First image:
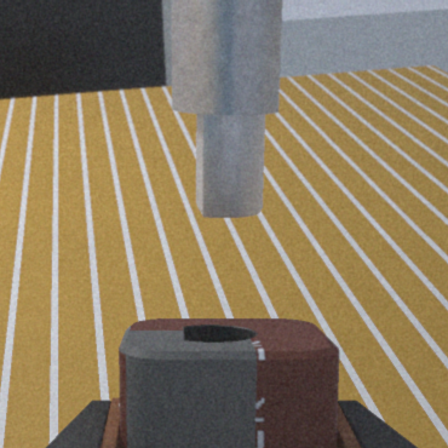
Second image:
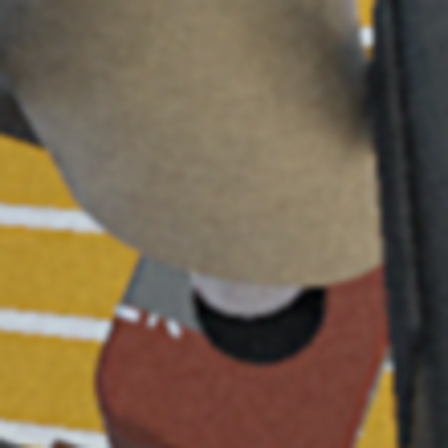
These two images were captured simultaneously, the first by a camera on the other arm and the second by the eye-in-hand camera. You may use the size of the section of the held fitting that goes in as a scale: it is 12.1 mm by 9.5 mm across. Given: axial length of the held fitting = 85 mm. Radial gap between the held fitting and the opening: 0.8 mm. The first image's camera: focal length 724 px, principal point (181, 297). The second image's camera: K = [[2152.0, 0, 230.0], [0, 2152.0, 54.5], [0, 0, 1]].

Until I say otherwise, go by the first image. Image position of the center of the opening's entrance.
(211, 333)

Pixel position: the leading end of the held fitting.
(221, 211)

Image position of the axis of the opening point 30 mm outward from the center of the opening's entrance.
(213, 136)

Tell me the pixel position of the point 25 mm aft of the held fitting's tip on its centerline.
(224, 35)

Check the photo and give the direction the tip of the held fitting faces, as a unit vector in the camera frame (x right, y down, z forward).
[0.00, 0.96, 0.29]

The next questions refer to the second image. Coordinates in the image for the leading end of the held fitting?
(250, 256)

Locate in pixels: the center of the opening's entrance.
(260, 299)

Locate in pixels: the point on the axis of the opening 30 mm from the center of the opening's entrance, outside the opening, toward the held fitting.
(264, 210)

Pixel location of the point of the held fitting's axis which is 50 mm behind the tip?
(164, 29)

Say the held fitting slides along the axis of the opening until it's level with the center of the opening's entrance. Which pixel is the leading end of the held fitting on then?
(249, 308)

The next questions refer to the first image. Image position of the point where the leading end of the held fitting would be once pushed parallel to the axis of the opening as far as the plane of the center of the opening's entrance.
(220, 333)

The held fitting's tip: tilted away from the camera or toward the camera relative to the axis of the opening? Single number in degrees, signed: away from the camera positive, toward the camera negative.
8.5

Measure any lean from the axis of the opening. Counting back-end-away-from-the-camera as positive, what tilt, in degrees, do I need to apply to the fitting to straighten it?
8.5 degrees

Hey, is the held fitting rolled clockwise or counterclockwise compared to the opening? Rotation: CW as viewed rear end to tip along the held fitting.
counterclockwise

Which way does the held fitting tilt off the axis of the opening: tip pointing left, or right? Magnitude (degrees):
left, 0.4°

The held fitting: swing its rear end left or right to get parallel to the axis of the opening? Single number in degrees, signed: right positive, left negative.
-0.4

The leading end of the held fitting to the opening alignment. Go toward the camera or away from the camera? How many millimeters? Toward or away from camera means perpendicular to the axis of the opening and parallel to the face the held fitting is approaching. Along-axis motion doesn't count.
away, 0.6 mm
